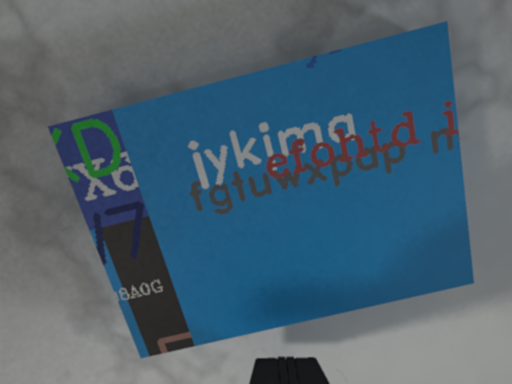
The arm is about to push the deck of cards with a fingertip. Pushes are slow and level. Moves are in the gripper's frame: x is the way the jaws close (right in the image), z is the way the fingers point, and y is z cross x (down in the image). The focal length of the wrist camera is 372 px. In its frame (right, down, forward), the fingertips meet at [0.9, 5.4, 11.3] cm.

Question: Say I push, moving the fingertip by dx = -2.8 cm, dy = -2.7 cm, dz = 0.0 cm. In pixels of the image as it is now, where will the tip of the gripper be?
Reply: [187, 287]

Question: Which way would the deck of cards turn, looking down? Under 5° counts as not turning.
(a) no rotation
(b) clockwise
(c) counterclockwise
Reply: b

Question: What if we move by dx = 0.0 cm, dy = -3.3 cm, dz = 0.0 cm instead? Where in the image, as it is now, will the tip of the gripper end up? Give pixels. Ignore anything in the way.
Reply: [287, 270]

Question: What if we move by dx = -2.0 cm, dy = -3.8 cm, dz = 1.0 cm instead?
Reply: [220, 240]
